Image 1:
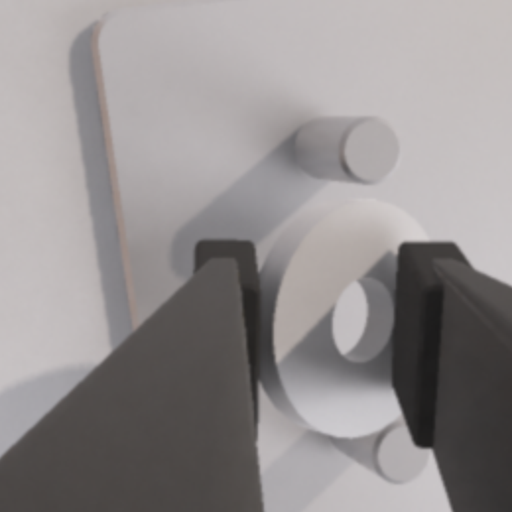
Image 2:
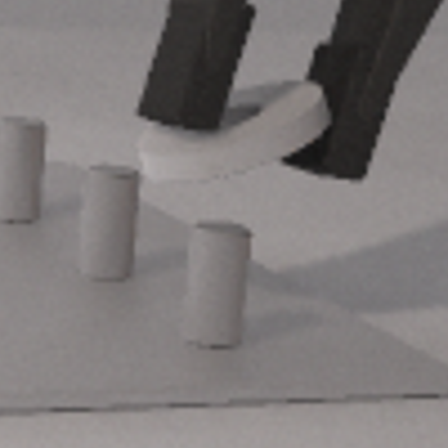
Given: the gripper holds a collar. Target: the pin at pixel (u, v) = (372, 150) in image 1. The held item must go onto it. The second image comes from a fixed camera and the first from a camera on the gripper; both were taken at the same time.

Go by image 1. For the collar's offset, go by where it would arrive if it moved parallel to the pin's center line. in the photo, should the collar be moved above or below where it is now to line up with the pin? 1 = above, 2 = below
1
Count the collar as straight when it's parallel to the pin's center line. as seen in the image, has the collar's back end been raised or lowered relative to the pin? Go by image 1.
it's been raised.
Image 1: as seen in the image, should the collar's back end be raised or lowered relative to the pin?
it should be lowered.
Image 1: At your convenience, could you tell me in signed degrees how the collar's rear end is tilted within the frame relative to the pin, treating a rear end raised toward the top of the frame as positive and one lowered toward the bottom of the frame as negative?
+5°
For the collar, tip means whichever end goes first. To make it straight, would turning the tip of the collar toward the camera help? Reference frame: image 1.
No
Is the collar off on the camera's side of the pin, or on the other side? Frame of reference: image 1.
the camera's side
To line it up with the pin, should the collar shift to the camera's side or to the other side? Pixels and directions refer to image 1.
the other side
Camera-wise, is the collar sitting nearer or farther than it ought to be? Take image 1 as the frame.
nearer
